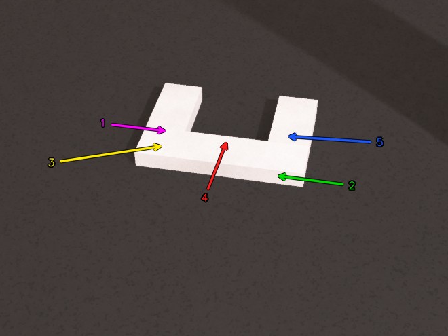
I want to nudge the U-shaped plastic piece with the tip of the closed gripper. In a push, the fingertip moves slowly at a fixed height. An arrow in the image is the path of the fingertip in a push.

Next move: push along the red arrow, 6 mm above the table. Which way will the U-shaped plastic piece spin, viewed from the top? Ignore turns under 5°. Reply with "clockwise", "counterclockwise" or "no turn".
no turn
